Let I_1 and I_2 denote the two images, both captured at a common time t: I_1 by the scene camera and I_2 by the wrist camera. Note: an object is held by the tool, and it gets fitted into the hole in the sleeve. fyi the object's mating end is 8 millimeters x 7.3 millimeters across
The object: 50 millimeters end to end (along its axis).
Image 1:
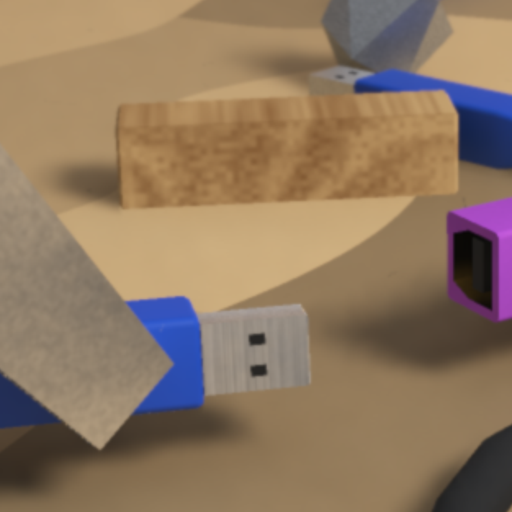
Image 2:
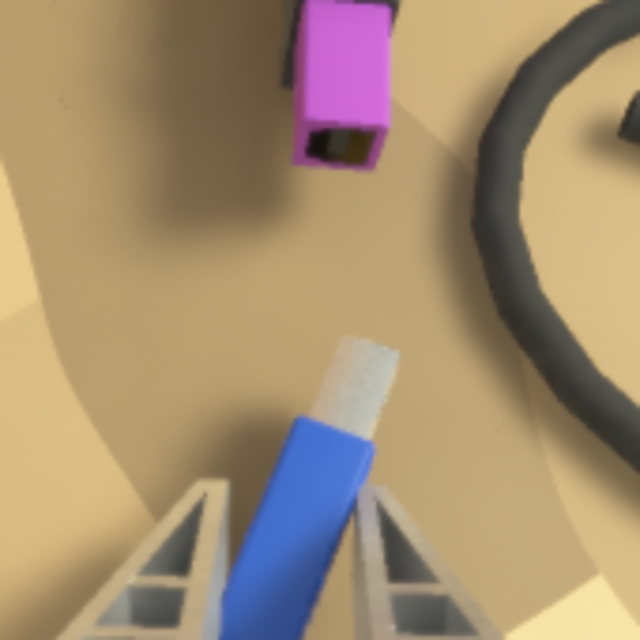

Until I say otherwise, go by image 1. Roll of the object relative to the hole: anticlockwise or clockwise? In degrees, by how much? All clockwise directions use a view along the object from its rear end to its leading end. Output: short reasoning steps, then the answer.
Across its leading end, its midline runs from (302, 305) to (305, 375)
Matched to the hole, that would run from (302, 306) to (304, 373)
So it's rolled about 6° anticlockwise
Answer: anticlockwise, 6 degrees

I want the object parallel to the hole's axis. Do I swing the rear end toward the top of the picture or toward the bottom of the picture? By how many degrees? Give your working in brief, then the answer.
Leading end at (303, 340)
10 mm back along its center line: (214, 349)
If it were straight, that would be at (224, 360)
The difference has a component of 13.5 px toward the top of the picture
At about 9.23 px/mm, that's 13.5 / 9.23 = 1.5 mm
Its rear end leans asin(1.5 / 10) = 9° that way, so its leading end points toward the bottom of the picture
Answer: down, 9 degrees

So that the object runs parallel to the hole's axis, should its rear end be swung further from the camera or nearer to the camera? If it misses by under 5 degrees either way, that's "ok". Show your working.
If it were straight, the object would be seen about 63° from end-on
It's seen about 81° from end-on
Its rear end leans 81 - 63 = 18° further from the camera, so its leading end points nearer to the camera
Answer: nearer

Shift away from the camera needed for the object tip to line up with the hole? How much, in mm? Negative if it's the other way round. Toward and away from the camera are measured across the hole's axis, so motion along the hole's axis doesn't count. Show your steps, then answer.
Image 1: leading end at (303, 340), hole at (472, 266)
Image 2: leading end at (369, 353), hole at (339, 146)
Let g be the gap along the axis, d the offset away from image 1's camera, and s the offset downward in image 1
s ≈ 3.5 mm
In image 1 it looks 20.0 mm out along the axis: 0.84 g + 0.54 d - 0.01 s = 20.0
In image 2 it looks 4.1 mm across the axis (right is positive): -0.95 d + 0.3 s = 4.1
Solving: g = 25.9 mm, d = -3.2 mm
Answer: 3.2
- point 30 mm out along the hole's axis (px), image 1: (251, 320)
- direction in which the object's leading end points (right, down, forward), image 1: [0.98, -0.08, 0.16]
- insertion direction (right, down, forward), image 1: [0.86, -0.18, 0.47]
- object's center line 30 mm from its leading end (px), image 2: (279, 579)
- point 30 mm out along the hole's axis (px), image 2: (335, 379)
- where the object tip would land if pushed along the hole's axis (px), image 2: (372, 156)
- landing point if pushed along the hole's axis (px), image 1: (494, 292)
